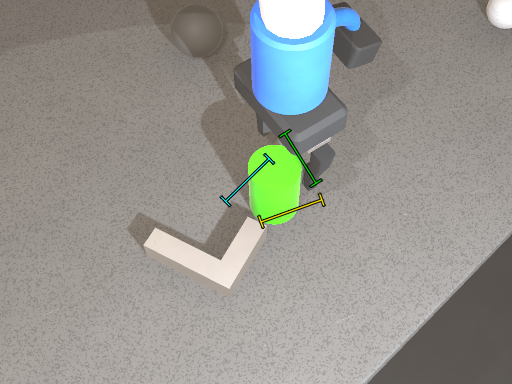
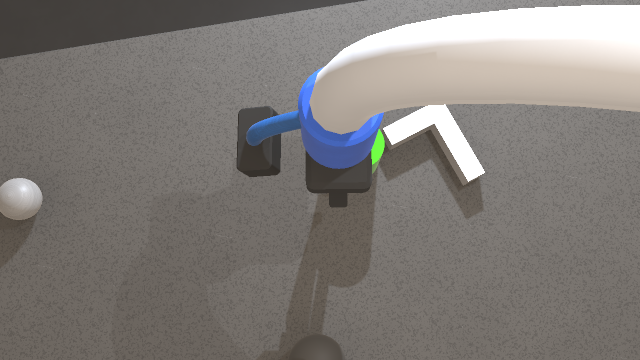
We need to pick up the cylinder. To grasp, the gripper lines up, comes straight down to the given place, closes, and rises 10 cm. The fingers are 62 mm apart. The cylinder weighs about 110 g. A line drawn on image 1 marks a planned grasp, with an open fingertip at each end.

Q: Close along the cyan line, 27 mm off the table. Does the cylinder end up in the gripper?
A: No.
